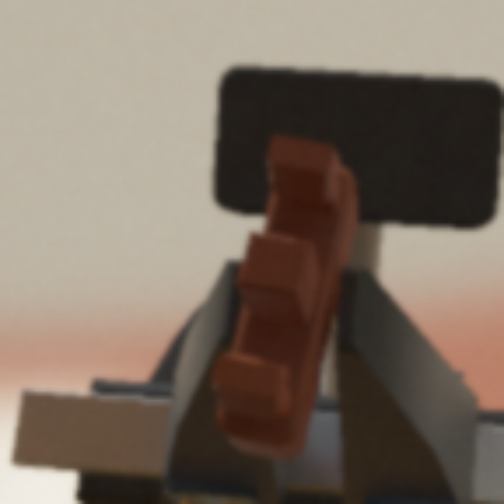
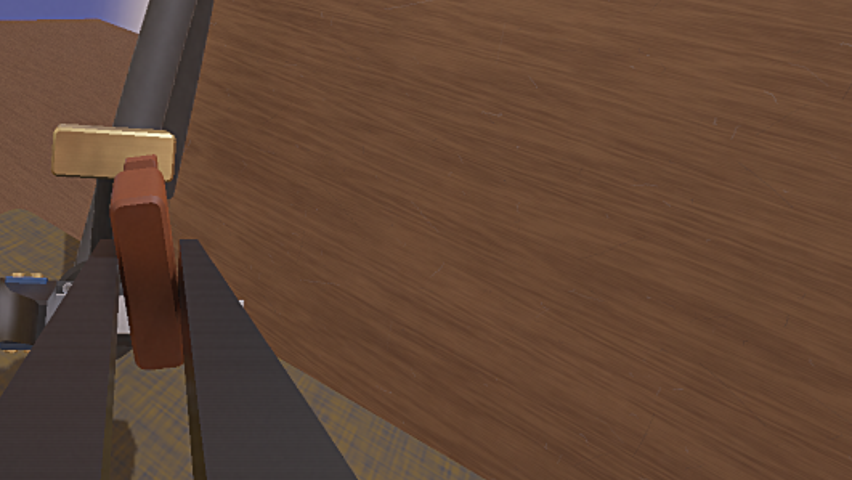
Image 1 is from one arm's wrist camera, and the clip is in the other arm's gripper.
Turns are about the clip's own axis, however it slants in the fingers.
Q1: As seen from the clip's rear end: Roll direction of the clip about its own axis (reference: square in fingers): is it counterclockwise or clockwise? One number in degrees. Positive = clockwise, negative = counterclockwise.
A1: -8

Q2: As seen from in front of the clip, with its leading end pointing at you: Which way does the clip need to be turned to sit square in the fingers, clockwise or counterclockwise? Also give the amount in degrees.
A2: counterclockwise, 8°

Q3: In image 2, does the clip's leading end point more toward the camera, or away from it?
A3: away

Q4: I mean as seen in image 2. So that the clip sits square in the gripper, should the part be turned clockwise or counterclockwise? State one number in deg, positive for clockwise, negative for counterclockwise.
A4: 8
